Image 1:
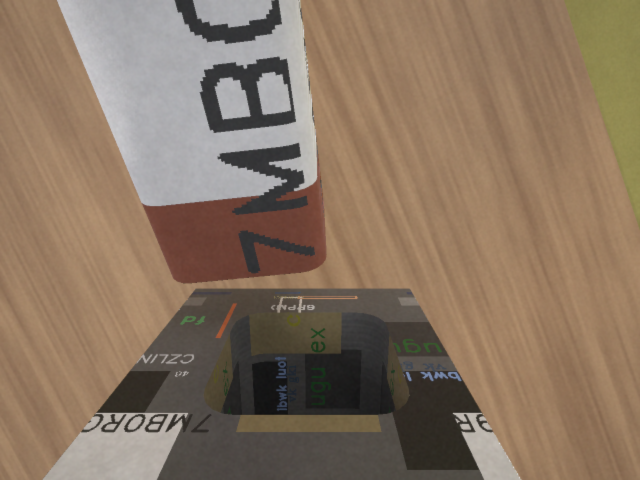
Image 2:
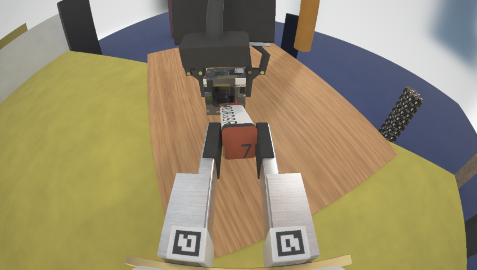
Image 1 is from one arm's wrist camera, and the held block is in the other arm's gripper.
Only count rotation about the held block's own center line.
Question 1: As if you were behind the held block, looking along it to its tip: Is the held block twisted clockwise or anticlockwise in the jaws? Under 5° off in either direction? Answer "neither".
neither
